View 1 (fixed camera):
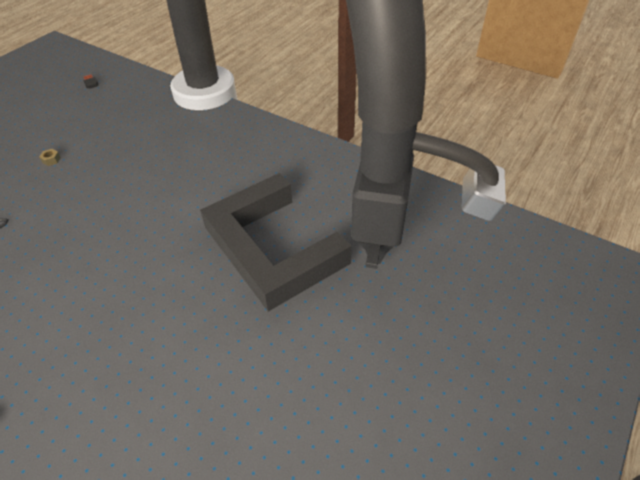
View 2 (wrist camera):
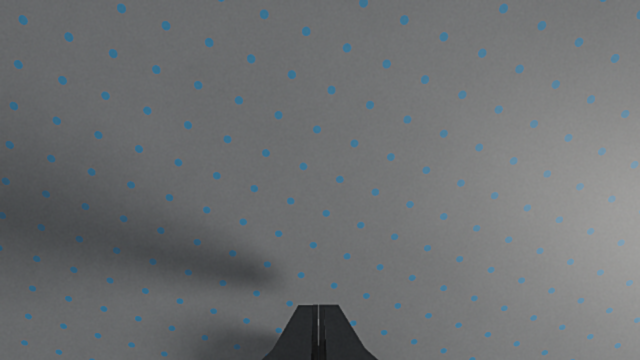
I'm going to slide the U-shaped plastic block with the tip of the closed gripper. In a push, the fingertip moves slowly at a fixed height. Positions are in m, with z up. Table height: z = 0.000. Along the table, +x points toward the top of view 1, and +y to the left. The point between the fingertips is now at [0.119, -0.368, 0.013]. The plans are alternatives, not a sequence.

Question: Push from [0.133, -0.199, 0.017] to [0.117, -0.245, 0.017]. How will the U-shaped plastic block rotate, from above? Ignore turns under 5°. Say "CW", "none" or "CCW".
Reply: CCW

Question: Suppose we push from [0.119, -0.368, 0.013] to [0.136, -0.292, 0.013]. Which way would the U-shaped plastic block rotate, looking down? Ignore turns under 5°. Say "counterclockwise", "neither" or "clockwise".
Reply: neither

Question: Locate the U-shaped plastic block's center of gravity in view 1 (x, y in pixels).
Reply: [264, 241]
